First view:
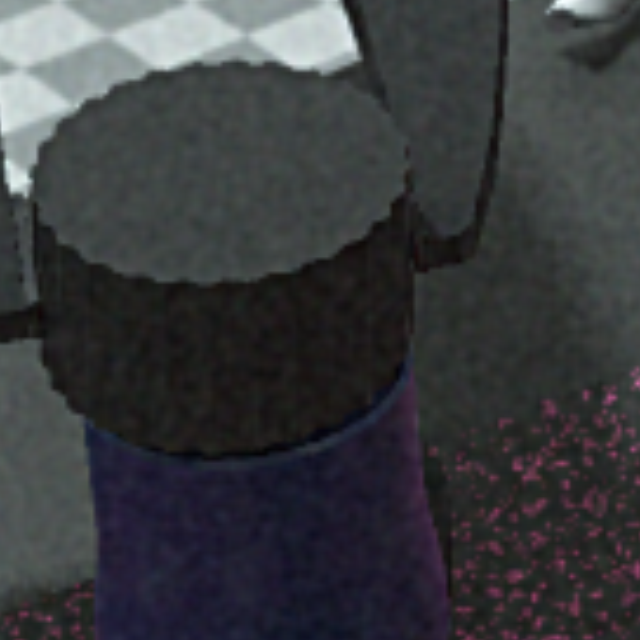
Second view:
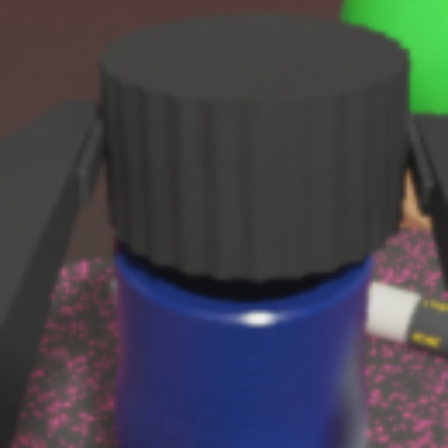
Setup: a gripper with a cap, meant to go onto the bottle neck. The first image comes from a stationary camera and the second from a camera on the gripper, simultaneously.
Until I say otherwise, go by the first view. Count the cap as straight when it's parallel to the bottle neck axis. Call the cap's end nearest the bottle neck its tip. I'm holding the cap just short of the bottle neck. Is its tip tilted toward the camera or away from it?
Away from the camera.
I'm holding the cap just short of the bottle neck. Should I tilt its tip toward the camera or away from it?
Toward the camera.
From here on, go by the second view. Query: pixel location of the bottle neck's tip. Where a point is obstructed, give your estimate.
(243, 239)
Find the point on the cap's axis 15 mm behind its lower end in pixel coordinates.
(255, 111)
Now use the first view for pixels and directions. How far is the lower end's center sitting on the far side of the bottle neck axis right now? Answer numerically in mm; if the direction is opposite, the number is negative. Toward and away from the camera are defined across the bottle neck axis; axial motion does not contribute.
-0.2
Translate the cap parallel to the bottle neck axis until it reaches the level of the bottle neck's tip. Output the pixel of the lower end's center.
(232, 371)
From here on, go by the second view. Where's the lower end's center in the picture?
(256, 208)
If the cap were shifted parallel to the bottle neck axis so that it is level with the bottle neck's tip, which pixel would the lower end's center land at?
(255, 238)
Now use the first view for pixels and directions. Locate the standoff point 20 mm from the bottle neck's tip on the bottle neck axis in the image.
(232, 221)
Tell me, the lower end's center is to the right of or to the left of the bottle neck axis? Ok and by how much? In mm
1.8 mm left
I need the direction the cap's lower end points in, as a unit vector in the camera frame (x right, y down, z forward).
[-0.06, 0.89, 0.46]
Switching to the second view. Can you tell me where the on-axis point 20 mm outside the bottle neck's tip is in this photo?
(246, 118)
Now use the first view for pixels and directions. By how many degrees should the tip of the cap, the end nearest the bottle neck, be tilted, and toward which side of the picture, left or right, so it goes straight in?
3° to the right
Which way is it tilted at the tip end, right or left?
left
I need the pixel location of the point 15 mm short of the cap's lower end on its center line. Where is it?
(223, 229)
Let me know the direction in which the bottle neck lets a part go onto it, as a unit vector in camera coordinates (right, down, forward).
[0.01, 0.93, 0.38]
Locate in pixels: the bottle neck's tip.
(247, 367)
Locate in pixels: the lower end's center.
(228, 332)
